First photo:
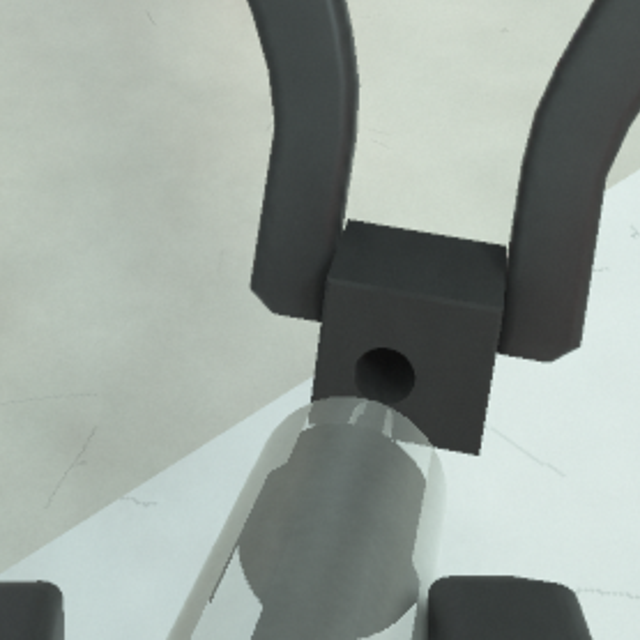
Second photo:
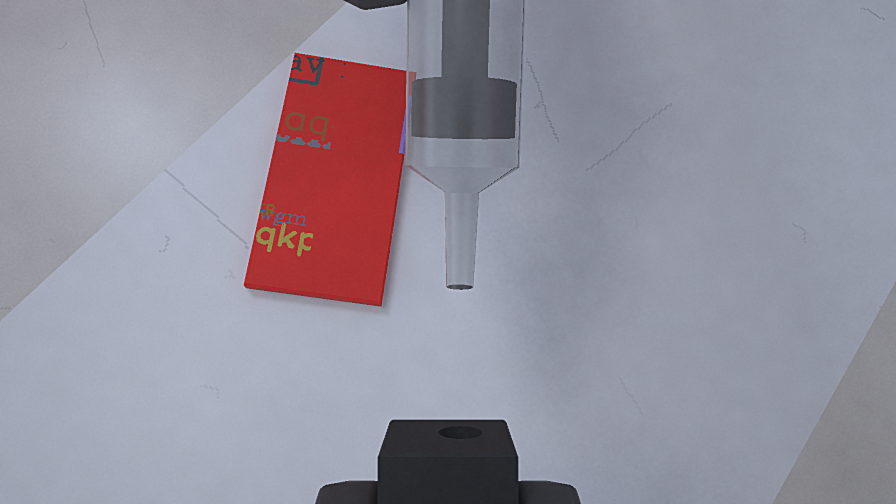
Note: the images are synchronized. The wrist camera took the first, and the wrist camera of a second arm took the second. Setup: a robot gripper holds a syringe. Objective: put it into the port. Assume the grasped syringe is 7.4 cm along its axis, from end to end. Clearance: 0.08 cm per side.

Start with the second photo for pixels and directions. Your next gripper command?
Tilt the syringe's rear end 8° to the far side, pivoting on its tip. Shift the syringe 5.5 mm to the far side. Then push it straight in.

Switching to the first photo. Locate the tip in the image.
(372, 420)

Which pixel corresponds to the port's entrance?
(384, 376)

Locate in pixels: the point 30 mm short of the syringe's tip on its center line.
(316, 596)

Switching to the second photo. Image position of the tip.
(459, 287)

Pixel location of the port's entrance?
(460, 432)

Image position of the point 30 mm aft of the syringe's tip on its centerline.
(465, 25)

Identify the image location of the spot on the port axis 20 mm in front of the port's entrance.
(460, 276)

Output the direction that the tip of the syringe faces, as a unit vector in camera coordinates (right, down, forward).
[-0.02, 0.99, 0.14]

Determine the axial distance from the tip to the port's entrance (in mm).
18.9 mm

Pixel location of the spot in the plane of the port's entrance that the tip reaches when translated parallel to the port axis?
(459, 445)

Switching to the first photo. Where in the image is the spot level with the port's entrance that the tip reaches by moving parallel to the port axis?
(394, 321)

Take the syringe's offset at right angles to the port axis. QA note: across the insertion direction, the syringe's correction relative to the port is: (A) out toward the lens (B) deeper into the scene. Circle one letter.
B

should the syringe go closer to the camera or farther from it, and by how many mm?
farther from the camera, 5.5 mm
